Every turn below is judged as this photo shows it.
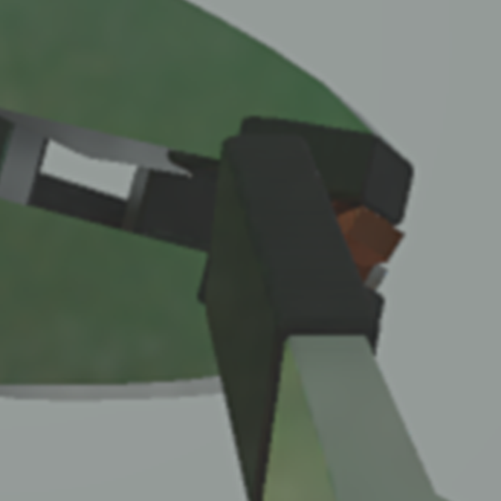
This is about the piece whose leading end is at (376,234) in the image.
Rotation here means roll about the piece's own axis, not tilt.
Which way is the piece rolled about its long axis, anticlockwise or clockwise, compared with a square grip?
Clockwise
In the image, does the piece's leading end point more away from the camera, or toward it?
Toward
